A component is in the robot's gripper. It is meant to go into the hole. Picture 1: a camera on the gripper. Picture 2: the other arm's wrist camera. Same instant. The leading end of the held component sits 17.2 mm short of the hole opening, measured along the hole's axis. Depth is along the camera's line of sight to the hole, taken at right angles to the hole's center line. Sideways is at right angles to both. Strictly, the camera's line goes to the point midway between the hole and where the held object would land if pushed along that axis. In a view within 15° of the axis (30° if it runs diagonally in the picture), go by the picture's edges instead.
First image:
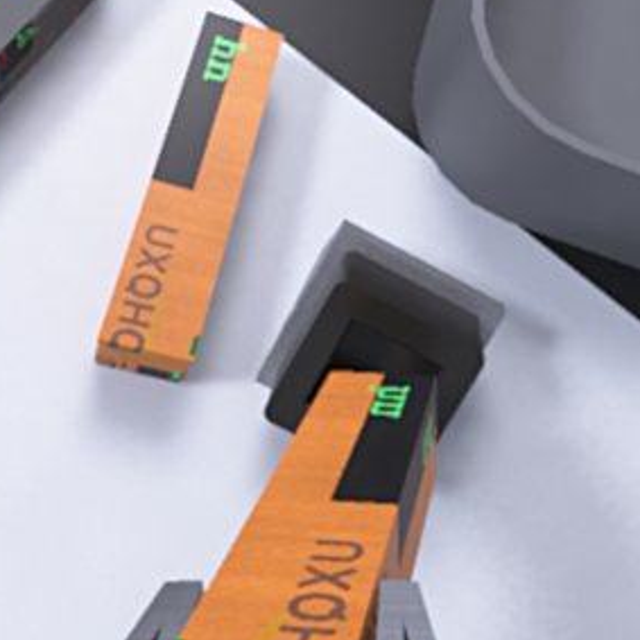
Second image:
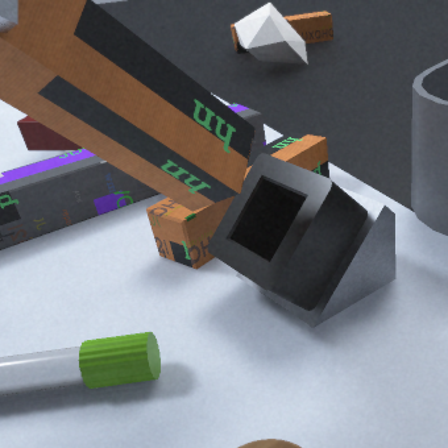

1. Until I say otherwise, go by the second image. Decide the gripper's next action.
Swing the component's back end 7 degrees nearer to the camera, pivoting on its leading end. Twist it 29 degrees clockwise, as seen from its back end. Move the component 3.8 mm toward the bottom of the picture and 0.9 mm further from the camera. Then slide it straight in.
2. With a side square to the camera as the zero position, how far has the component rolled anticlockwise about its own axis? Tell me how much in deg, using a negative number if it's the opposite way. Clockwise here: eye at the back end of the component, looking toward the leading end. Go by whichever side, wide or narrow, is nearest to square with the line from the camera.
35
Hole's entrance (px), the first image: [373, 387]
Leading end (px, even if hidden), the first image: [384, 422]
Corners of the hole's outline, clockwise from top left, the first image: [353, 322], [442, 369], [393, 450], [305, 405]
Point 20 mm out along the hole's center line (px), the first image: [365, 447]
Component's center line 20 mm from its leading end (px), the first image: [360, 485]
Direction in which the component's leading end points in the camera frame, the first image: [0.11, -0.12, 0.99]
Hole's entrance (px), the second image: [265, 217]
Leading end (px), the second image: [225, 172]
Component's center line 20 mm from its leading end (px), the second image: [148, 120]
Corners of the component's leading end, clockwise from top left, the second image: [212, 153], [254, 133], [240, 193], [197, 209]
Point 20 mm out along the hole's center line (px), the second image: [205, 179]
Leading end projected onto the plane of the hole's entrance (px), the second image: [275, 206]
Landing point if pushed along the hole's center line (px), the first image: [389, 373]
